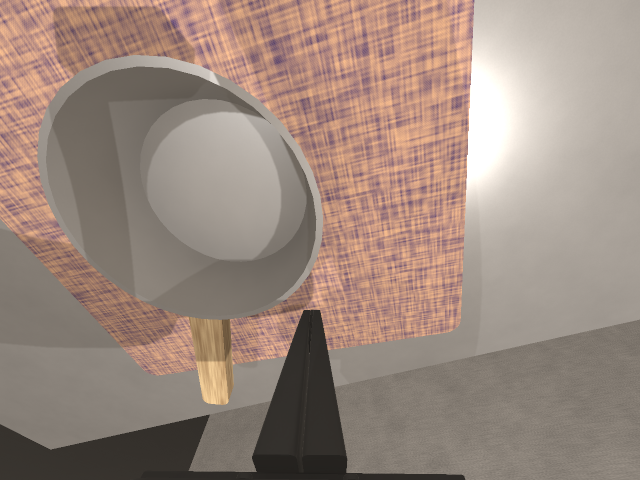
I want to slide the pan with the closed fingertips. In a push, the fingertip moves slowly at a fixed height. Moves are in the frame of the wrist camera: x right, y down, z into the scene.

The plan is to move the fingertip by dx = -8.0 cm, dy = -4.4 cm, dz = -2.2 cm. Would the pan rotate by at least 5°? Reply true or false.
true

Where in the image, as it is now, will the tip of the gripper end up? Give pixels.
(174, 251)

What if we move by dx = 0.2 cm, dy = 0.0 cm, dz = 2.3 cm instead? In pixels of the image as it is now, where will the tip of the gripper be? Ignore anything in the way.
(316, 305)

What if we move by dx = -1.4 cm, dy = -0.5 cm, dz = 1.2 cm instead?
(294, 302)
